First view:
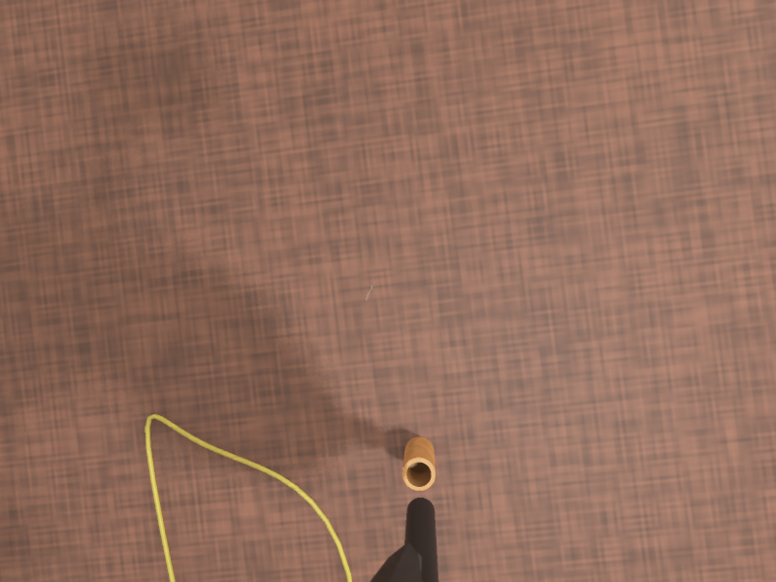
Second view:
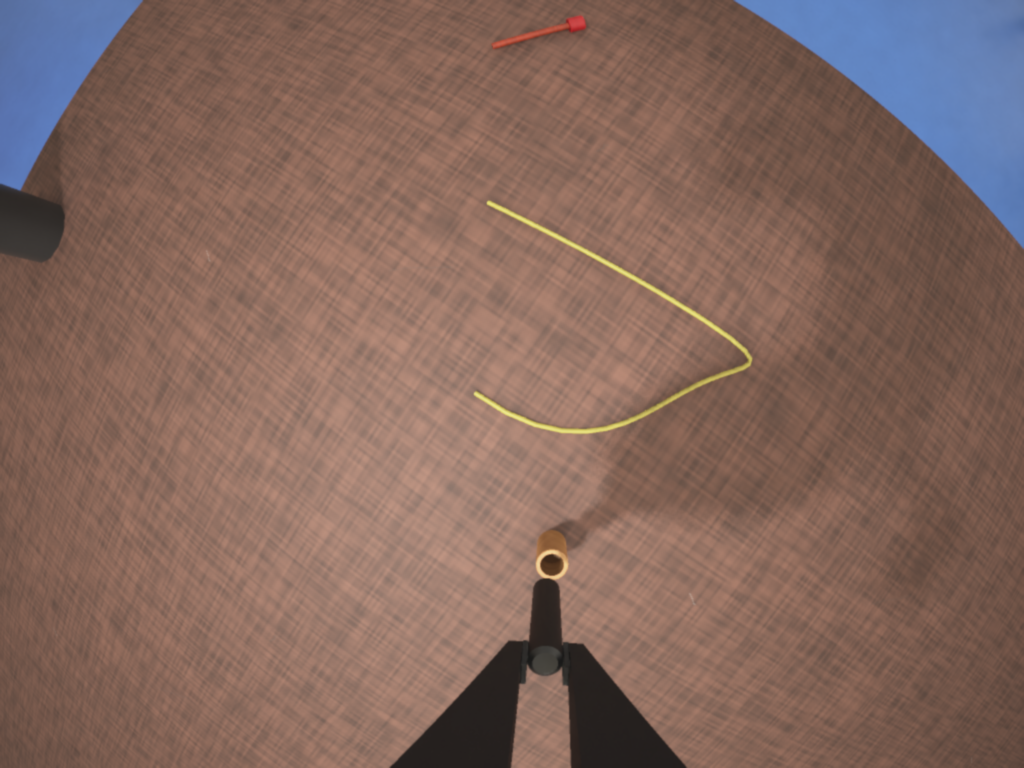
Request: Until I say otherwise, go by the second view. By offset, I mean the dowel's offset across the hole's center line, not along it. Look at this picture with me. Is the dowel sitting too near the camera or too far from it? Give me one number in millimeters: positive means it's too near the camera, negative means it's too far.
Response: +1.0 mm
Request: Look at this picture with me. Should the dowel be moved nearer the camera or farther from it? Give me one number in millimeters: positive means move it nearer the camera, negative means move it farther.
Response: -1.0 mm
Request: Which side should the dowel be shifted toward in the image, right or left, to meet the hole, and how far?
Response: Right, 2.7 mm
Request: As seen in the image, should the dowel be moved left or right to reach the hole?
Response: Right
